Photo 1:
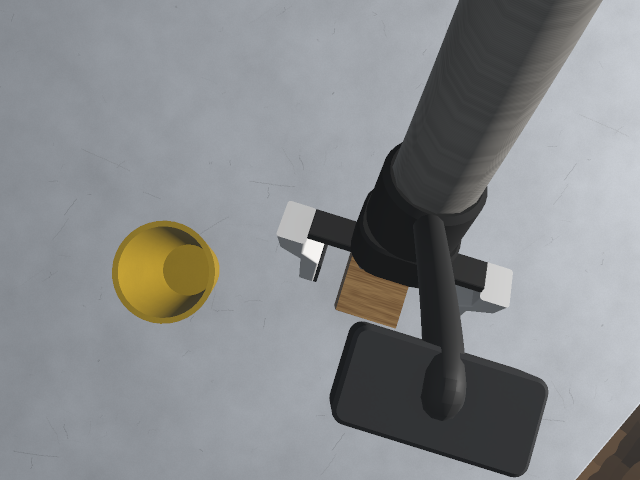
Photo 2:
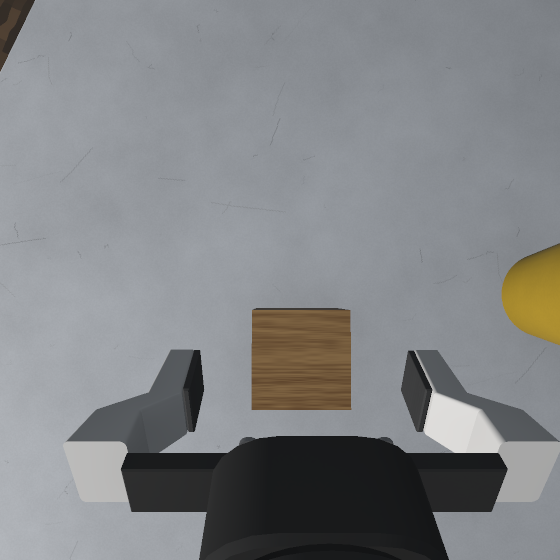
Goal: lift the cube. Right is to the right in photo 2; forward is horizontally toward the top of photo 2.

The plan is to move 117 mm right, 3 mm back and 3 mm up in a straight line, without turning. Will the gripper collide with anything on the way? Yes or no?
Yes
